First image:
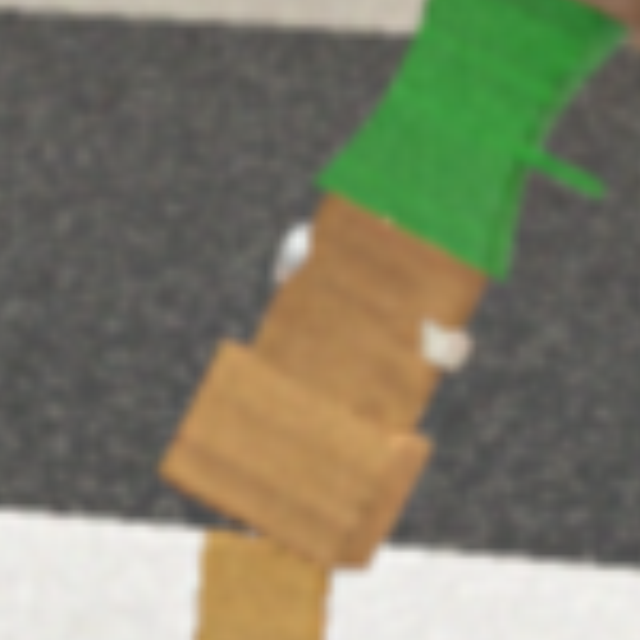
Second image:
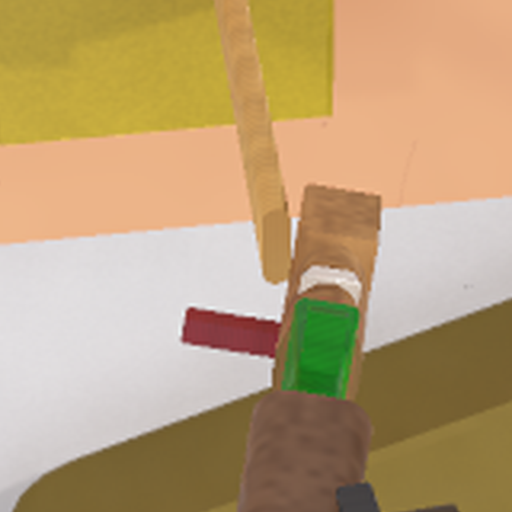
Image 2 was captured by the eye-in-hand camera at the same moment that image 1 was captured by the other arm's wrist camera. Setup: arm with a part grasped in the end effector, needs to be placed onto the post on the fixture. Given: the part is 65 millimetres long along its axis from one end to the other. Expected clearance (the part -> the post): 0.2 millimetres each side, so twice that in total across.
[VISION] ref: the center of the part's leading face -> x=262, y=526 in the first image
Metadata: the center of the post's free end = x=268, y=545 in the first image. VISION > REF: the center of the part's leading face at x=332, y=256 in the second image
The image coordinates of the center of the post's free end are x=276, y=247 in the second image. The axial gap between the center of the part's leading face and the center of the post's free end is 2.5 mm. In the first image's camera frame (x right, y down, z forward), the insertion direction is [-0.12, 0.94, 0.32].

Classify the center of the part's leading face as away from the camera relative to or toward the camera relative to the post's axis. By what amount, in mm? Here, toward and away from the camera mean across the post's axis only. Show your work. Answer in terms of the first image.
The first image: leading end at x=262, y=526, post at x=268, y=545
The second image: leading end at x=332, y=256, post at x=276, y=247
Let g be the gap along the axis, d the offset away from the first image's camera, and s the offset to the right in the first image
s ≈ -0.4 mm
In the first image it looks 1.1 mm out along the axis: 0.95 g + 0.3 d = 1.1
In the second image it looks 4.4 mm across the axis (right is positive): -0.99 d - 0.15 s = 4.4
Solving: g = 2.5 mm, d = -4.4 mm
So: toward, 4.4 mm

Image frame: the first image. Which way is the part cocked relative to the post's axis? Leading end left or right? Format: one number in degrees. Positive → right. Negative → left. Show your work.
Leading end at x=262, y=526
30 mm back along its center line: x=490, y=67
If it were straight, that would be at x=308, y=14
The difference has a component of 188.6 px right
At about 17.63 px/mm, that's 188.6 / 17.63 = 10.7 mm
Its rear end leans asin(10.7 / 30) = 21° that way, so its leading end points left
So: -21

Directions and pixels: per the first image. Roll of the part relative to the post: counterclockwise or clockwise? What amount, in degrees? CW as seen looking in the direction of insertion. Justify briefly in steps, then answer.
Across its leading end, its midline runs from x=177, y=477 to x=349, y=576
Matched to the post, that would run from x=171, y=477 to x=354, y=575
So it's rolled about 9° clockwise
So: clockwise, 9 degrees

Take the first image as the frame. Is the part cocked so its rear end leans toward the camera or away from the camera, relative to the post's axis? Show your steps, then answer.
If it were straight, the part would be seen about 73° from end-on
It's seen about 80° from end-on
Its rear end leans 80 - 73 = 7° away from the camera, so its leading end points toward the camera
So: away
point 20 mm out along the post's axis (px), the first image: x=297, y=223
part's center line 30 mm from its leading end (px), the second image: x=306, y=448
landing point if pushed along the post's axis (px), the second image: x=328, y=235
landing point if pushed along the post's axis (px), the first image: x=259, y=566
